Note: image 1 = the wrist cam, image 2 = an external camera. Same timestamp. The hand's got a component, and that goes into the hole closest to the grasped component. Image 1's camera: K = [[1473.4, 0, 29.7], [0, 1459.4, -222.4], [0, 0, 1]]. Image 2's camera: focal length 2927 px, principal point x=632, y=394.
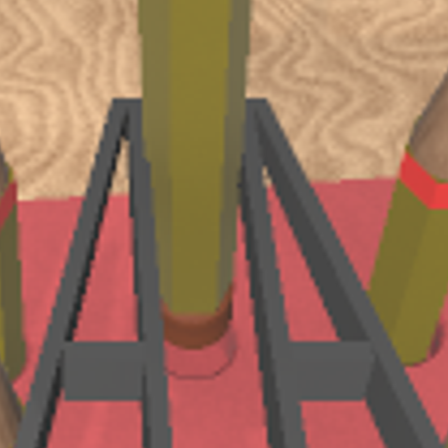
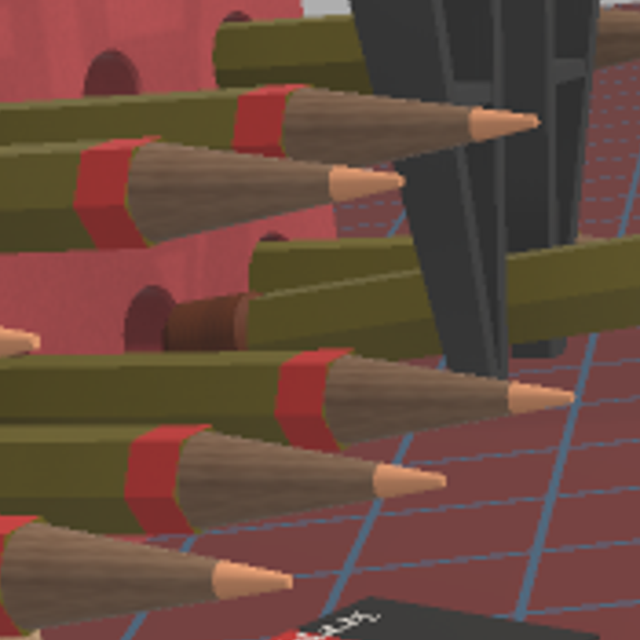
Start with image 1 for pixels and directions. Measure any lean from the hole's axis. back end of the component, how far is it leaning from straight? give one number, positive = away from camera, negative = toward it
-6.4°
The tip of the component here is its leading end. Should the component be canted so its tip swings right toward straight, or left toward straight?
Left
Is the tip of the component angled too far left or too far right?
Too far right
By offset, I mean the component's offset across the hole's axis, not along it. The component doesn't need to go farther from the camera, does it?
No, it doesn't.
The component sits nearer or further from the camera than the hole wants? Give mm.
Further, 1.0 mm.
